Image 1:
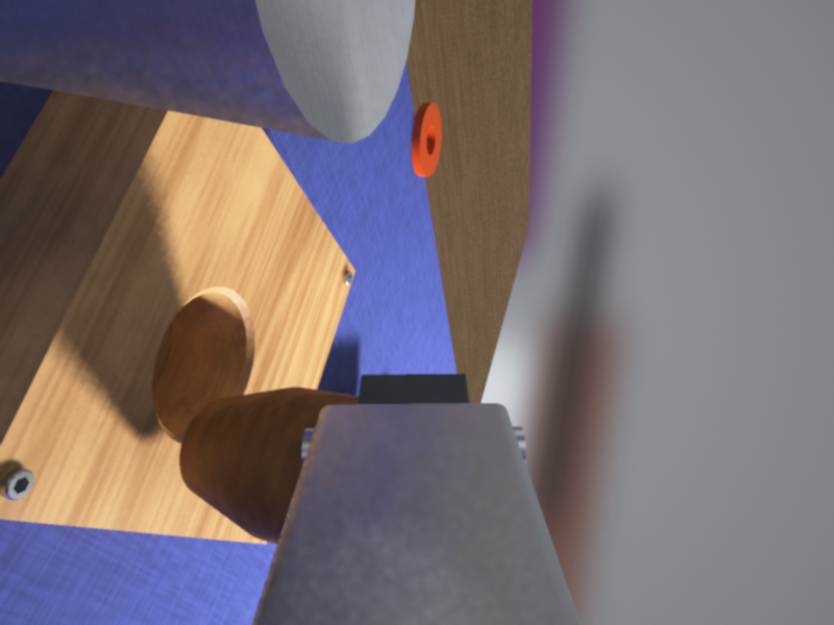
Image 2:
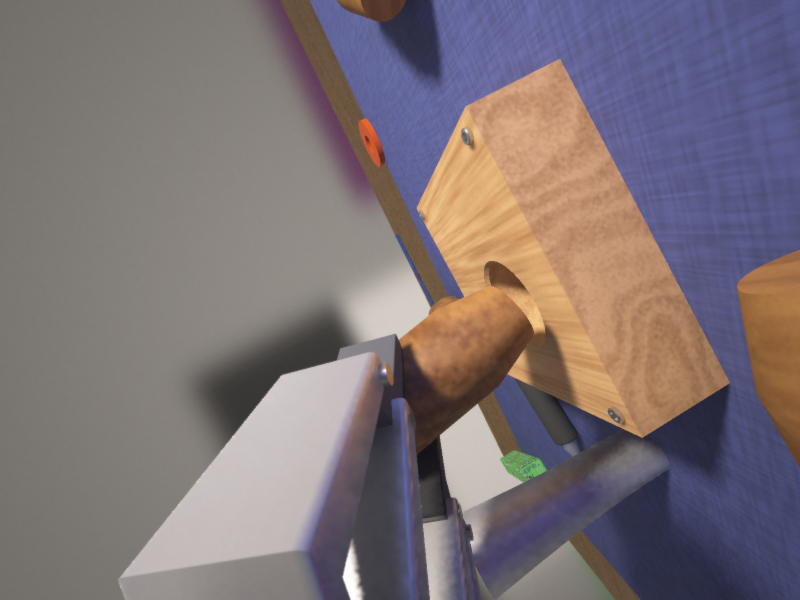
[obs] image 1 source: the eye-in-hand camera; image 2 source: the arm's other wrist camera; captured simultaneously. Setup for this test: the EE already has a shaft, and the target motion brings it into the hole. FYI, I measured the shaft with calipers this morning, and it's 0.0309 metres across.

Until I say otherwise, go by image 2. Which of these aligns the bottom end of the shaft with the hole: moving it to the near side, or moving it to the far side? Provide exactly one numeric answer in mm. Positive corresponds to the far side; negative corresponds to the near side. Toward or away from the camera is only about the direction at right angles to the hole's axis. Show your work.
Image 2: tip at (509, 311), hole at (511, 303)
Image 1: tip at (217, 446), hole at (210, 365)
Let g be the gap along the axis, d the offset away from image 2's camera, and s the offset downward in image 2
s ≈ 1.8 mm
In image 2 it looks 2.0 mm out along the axis: 0.94 g + 0.35 d = 2.0
In image 1 it looks 16.9 mm across the axis (down is positive): -1.0 d + 0.01 s = 16.9
Solving: g = 8.4 mm, d = -16.9 mm
Final answer: 16.9
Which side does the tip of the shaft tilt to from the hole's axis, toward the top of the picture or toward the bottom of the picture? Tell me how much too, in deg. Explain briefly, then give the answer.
Tip at (509, 311)
30 mm back along its center line: (438, 369)
If it were straight, that would be at (429, 356)
The difference has a component of 15.7 px toward the bottom of the picture
At about 3.19 px/mm, that's 15.7 / 3.19 = 4.9 mm
Its rear end leans asin(4.9 / 30) = 9° that way, so its tip points toward the top of the picture
Final answer: up, 9 degrees
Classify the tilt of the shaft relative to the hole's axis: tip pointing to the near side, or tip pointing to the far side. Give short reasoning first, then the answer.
If it were straight, the shaft would be seen about 70° from end-on
It's seen about 74° from end-on
Its rear end leans 74 - 70 = 4° to the far side, so its tip points to the near side
Final answer: near side
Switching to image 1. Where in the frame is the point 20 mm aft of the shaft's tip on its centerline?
(291, 463)
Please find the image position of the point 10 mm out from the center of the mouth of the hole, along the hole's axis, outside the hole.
(247, 373)
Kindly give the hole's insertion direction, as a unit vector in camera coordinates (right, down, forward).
[-0.95, -0.16, 0.29]
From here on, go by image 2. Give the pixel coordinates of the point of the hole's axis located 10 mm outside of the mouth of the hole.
(489, 316)
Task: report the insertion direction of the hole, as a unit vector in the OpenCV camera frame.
[0.87, -0.48, 0.08]
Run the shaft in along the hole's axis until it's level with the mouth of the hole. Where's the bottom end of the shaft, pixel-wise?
(531, 299)
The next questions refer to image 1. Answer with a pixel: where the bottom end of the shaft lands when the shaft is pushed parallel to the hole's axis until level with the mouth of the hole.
(185, 438)
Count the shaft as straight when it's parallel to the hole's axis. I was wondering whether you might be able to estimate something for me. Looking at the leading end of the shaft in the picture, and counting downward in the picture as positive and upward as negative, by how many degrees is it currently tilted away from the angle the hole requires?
+2°
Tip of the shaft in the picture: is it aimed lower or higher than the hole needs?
lower
